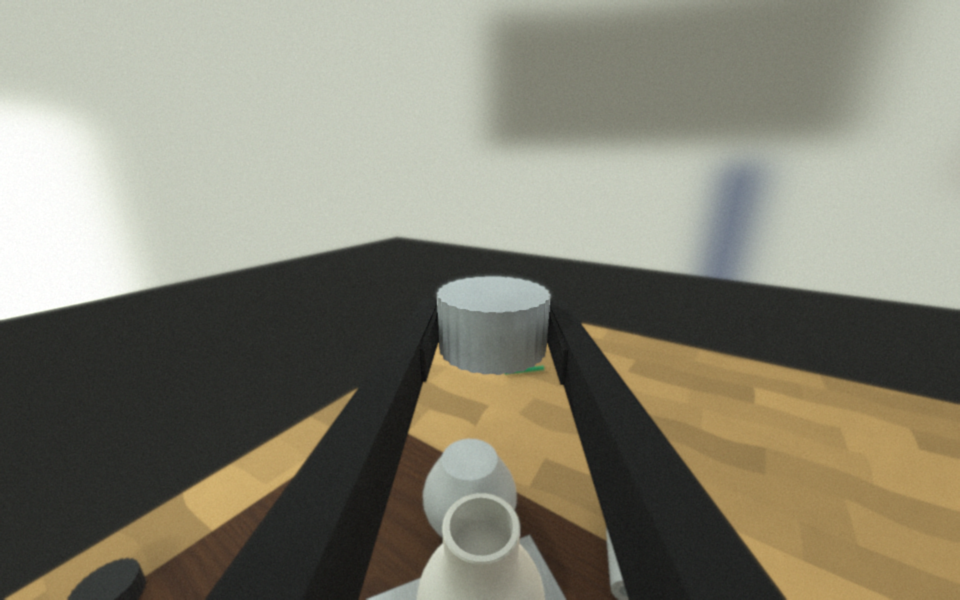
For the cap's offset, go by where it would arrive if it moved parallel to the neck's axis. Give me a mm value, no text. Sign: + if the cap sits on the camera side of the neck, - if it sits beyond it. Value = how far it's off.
-4.3

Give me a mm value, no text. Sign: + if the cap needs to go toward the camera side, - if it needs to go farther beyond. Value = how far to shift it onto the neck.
4.3

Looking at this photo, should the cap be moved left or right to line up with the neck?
It should be moved left.
